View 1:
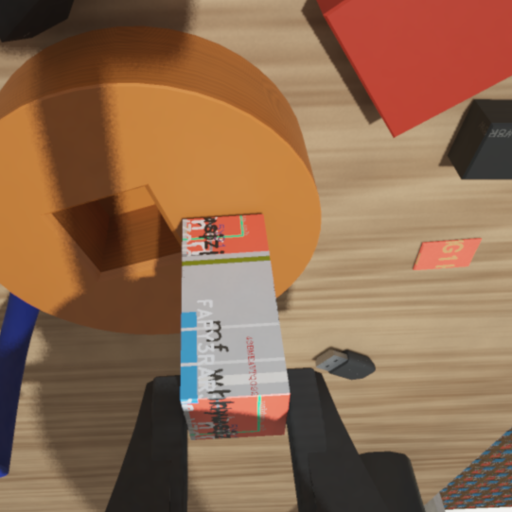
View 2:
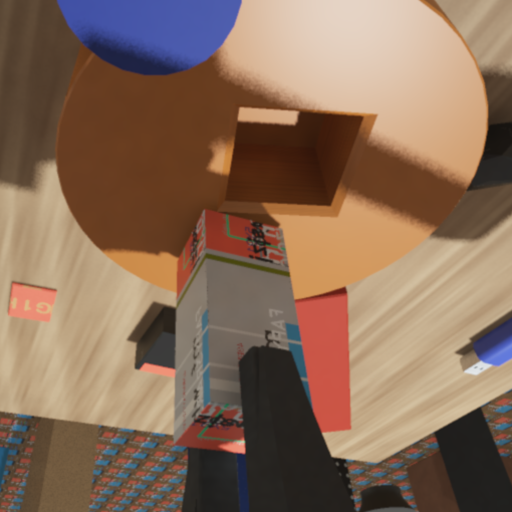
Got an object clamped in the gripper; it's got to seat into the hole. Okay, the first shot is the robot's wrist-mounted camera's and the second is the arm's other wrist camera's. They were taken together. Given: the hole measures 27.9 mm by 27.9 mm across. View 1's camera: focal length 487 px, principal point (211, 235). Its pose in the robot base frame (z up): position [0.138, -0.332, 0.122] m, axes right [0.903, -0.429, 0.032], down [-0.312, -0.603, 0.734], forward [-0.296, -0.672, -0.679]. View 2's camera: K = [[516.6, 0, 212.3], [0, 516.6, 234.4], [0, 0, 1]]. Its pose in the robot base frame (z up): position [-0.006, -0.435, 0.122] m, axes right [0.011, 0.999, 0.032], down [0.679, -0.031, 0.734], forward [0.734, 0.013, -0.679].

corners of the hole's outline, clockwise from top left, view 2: (240, 112), (366, 121), (332, 211), (225, 206)
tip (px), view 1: (224, 243)
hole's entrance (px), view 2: (290, 166)
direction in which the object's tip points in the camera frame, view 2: [-0.03, -0.73, 0.68]
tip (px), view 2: (228, 245)

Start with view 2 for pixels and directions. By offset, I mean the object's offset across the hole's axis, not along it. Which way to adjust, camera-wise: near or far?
Near.

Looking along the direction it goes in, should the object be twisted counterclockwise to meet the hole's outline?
Yes.

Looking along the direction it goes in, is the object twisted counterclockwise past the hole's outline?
No.
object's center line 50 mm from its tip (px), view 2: (240, 427)

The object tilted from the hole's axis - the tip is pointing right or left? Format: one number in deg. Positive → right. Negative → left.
0.0
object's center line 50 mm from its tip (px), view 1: (236, 414)
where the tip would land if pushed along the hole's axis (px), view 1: (224, 240)

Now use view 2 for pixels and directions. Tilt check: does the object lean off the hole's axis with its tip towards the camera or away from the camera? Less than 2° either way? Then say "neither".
neither
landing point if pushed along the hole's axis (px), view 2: (227, 242)

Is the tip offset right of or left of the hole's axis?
left

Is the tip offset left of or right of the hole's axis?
left
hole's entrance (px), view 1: (120, 238)
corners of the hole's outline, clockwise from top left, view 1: (49, 218), (144, 191), (183, 256), (100, 277)
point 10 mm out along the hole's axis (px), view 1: (116, 265)
